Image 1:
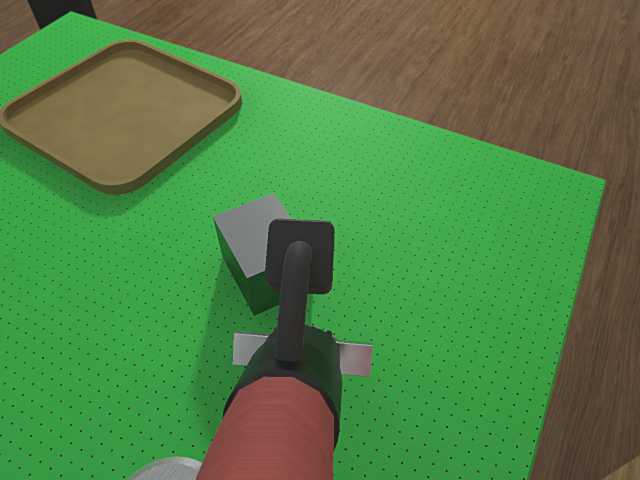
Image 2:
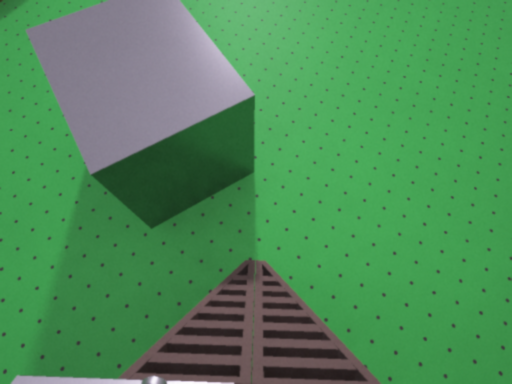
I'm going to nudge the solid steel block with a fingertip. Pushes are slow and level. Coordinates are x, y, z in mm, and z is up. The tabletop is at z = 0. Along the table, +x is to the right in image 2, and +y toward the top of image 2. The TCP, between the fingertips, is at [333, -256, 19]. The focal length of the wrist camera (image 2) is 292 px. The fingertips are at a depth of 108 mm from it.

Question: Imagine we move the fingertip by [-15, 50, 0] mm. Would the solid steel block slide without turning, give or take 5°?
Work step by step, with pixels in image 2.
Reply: The push goes from [255, 268] to [221, 152].
In image 2, it goes mostly up.
The center of mass is at [157, 111]. Projected to the push's height, it's at [163, 124].
The push's line passes right of the center of mass.
Pushing up, right of the center of mass, turns it counterclockwise.
Answer: No.
